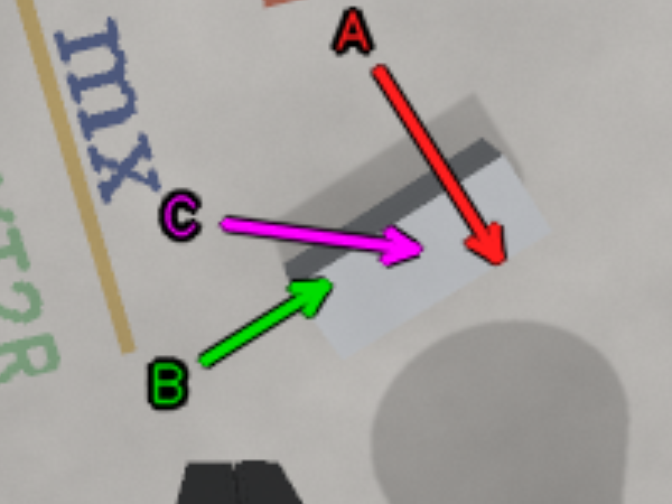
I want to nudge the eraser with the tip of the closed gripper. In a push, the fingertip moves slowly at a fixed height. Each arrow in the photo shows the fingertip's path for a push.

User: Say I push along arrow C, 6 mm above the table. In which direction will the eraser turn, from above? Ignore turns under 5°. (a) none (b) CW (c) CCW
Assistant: c
